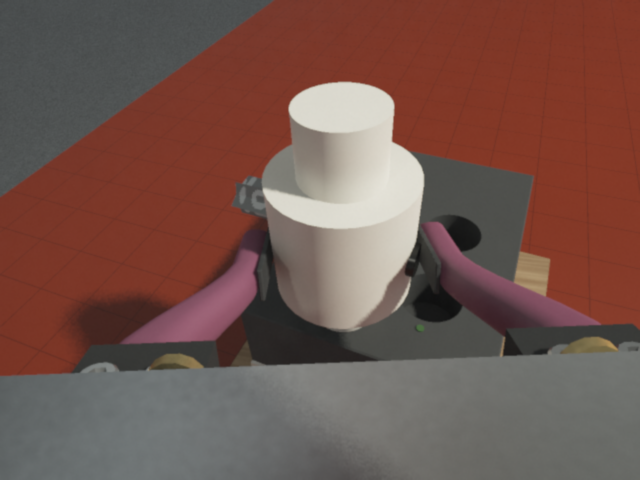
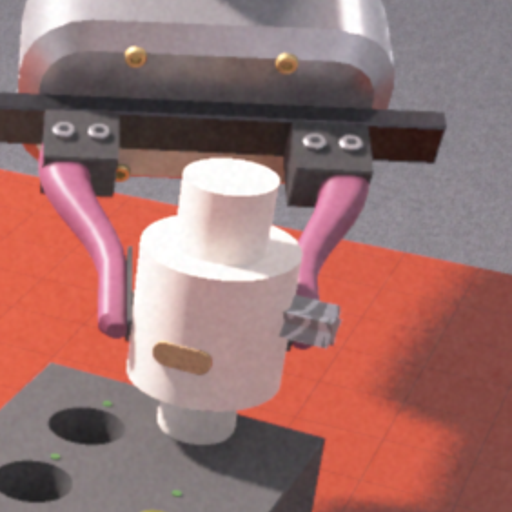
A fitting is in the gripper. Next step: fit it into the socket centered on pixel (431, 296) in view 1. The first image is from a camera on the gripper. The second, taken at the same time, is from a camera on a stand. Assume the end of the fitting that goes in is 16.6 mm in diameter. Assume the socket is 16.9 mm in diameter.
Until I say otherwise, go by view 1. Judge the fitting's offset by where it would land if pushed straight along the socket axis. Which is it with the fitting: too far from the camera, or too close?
Too close to the camera, 7.3 mm.
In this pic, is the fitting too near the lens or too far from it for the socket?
Too near
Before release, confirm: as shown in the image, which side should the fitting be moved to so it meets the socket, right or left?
Right
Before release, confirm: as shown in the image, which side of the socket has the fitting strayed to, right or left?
Left
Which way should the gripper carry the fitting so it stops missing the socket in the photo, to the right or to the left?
It should carry it to the right.
